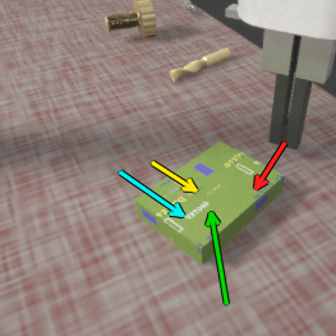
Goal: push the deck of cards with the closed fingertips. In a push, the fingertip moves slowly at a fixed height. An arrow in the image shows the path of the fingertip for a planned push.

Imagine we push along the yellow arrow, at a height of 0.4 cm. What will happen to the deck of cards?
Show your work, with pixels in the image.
The push goes from (153, 163) to (195, 190).
In the image, it goes mostly right.
The center of mass is at (212, 195). Projected to the push's height, it's at (212, 200).
The push's line passes through the center of mass.
Pushing right, through the center of mass, slides it with almost no turn.
Answer: It slides along with almost no turn.
